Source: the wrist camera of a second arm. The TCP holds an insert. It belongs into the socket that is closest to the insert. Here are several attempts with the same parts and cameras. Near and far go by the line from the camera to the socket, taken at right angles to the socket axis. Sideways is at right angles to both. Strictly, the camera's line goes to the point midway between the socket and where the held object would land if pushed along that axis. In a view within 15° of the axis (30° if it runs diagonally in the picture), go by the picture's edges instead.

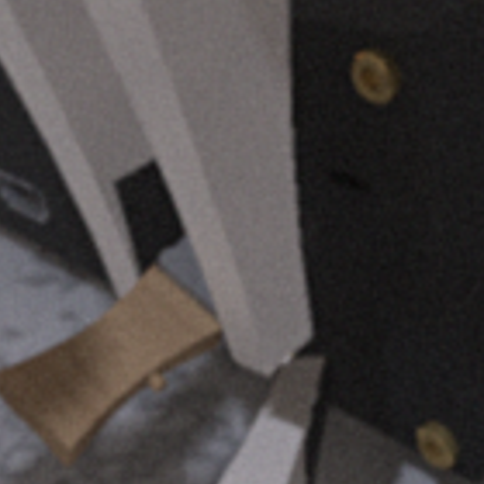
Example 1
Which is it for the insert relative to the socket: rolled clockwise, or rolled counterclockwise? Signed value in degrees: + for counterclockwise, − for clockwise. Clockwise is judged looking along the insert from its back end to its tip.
-29

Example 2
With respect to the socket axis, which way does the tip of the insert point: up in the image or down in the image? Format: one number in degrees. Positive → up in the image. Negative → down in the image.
3

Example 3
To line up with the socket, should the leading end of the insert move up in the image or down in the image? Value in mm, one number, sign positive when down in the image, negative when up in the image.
-0.7

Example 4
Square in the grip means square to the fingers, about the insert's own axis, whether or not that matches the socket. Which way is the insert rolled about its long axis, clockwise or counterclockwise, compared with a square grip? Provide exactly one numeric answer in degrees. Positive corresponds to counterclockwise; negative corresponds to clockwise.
-29

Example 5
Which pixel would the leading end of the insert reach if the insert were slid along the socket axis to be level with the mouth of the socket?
[338, 195]

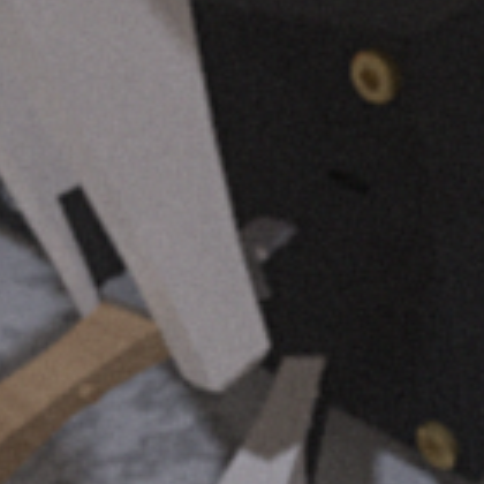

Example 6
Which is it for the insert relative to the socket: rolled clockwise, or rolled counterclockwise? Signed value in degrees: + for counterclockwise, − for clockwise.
5

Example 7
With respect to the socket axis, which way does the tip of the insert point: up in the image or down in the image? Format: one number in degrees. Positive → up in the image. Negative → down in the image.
3

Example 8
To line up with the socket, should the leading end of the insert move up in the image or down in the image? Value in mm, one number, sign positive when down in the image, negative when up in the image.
0.2

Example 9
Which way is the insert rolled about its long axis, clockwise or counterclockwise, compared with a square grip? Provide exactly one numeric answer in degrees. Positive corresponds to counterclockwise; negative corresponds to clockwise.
-7

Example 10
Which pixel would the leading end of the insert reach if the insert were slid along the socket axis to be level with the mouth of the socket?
[355, 176]

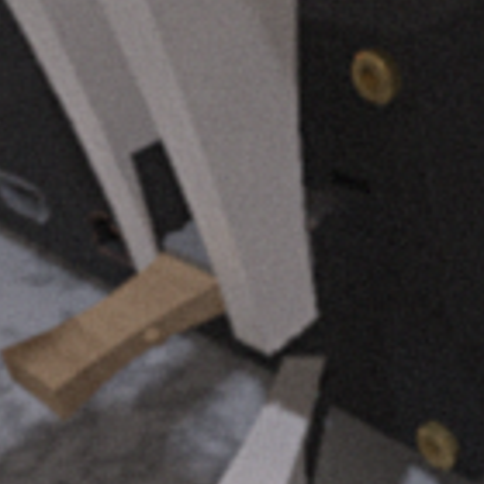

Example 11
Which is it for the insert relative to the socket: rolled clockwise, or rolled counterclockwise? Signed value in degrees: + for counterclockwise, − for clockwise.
0

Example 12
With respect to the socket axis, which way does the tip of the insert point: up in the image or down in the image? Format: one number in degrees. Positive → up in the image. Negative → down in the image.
0

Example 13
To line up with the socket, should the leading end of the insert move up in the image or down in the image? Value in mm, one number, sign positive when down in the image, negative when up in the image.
0.0

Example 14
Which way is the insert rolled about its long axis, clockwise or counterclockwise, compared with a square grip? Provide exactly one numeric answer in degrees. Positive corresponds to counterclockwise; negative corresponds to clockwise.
0

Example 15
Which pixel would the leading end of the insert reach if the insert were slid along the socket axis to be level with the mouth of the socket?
[349, 182]

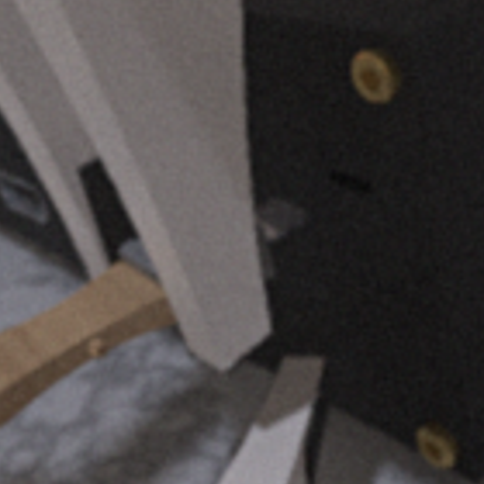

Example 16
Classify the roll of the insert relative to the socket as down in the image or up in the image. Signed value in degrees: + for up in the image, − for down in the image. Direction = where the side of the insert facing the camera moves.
-1

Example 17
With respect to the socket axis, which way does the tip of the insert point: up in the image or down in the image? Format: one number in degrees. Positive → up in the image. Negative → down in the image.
-2

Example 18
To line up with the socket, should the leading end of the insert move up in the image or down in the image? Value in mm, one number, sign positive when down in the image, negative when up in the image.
1.1

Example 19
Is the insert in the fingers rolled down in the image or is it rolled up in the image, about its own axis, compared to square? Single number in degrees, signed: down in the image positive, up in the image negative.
-3

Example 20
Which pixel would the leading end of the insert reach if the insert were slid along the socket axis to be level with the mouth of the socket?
[338, 179]

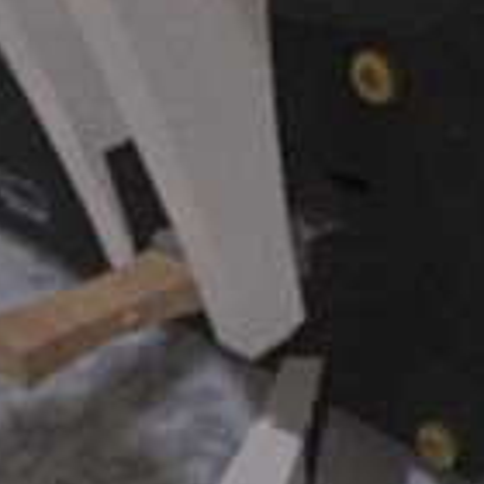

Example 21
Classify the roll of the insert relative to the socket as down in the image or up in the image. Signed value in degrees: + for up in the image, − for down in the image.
4

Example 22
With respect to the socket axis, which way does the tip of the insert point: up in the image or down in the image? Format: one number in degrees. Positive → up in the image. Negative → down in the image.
-8

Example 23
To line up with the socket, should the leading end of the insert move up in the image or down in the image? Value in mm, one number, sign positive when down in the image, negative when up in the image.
-1.9

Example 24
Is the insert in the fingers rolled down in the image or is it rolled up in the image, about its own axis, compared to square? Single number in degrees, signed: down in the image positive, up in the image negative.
0

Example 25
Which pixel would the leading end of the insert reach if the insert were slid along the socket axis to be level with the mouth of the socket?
[367, 187]
